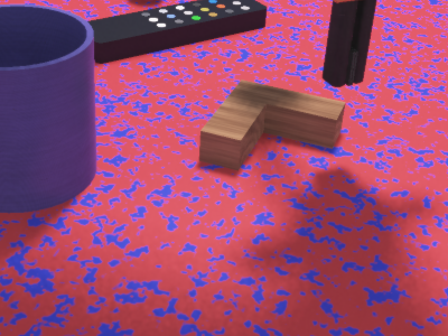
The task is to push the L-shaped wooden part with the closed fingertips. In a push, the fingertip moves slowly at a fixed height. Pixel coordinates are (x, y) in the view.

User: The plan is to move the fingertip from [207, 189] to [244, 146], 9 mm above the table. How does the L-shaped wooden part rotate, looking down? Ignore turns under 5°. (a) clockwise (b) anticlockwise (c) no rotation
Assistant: c
